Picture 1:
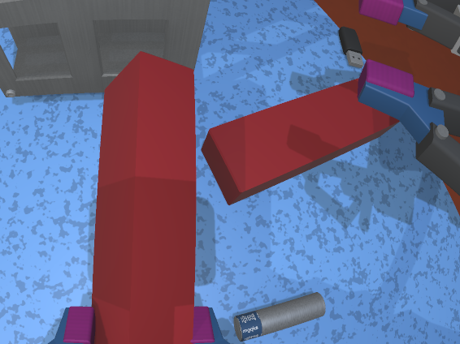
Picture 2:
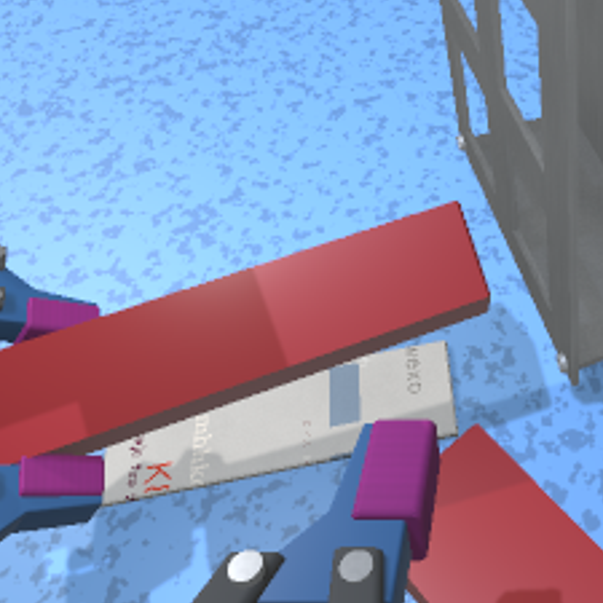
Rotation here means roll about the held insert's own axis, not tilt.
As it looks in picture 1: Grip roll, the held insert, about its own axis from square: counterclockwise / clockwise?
clockwise

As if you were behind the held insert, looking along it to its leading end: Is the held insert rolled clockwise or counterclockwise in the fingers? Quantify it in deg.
clockwise, 27.6°

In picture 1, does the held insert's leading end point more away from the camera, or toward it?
away
